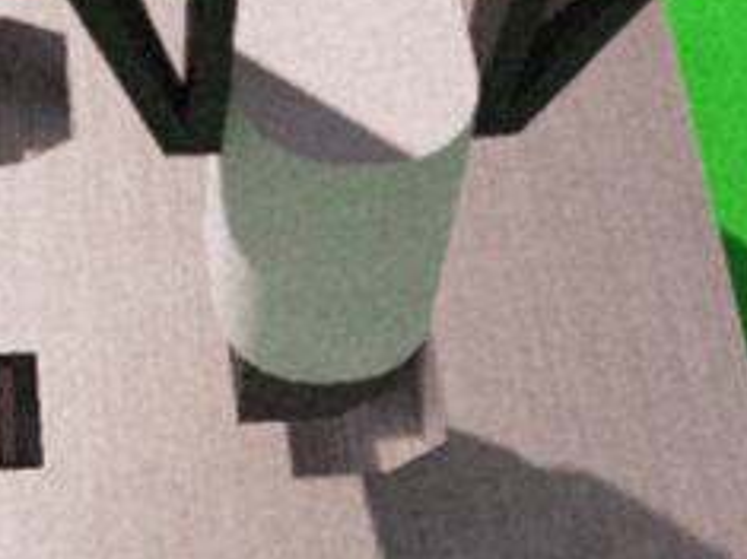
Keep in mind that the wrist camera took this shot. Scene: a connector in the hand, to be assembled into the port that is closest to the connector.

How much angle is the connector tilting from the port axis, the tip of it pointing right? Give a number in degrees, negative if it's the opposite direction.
+2

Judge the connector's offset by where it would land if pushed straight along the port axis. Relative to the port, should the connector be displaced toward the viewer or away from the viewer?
Away from the viewer

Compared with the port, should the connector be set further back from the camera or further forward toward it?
Further back

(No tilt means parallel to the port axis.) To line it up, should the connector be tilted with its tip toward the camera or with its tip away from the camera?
Tilt it 8° with its tip away from the camera.
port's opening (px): x=360, y=386
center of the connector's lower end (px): x=306, y=338
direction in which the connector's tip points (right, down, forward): [-0.02, 0.57, 0.82]
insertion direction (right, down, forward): [-0.02, 0.45, 0.89]
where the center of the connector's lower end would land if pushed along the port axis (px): x=294, y=400
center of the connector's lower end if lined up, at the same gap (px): x=377, y=323
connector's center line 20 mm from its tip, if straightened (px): x=327, y=235
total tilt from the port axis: 8 degrees
